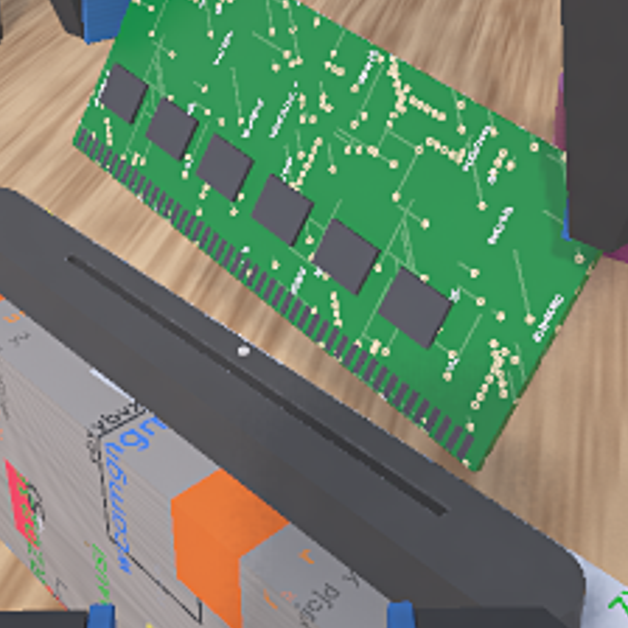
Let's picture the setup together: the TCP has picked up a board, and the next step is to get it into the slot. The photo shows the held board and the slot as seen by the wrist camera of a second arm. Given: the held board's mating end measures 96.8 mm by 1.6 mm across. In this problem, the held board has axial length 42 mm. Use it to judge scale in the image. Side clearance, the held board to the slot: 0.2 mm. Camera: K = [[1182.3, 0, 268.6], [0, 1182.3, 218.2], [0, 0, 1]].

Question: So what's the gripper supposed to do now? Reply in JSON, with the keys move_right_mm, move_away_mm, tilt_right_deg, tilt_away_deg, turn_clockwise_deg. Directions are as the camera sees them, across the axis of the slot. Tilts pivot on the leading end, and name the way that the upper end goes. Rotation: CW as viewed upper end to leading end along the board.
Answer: {"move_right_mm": -3.6, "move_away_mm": 4.8, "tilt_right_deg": -26, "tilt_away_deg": -10, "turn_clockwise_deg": 2}

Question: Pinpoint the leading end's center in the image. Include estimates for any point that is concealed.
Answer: (243, 282)

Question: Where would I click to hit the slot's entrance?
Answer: (224, 361)

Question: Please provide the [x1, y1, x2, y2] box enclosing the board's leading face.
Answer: [78, 150, 465, 461]

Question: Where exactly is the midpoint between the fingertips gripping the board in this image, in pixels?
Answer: (317, 111)

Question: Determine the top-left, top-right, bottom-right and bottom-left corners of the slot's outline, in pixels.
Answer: (70, 261), (79, 257), (436, 500), (427, 506)

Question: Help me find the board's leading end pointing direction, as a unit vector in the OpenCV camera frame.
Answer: [-0.41, 0.87, 0.26]

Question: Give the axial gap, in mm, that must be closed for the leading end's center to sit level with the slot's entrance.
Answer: 17.9 mm

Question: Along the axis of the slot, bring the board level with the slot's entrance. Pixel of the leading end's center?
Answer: (247, 377)

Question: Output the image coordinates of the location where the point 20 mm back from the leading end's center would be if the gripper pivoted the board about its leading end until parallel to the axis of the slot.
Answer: (238, 166)
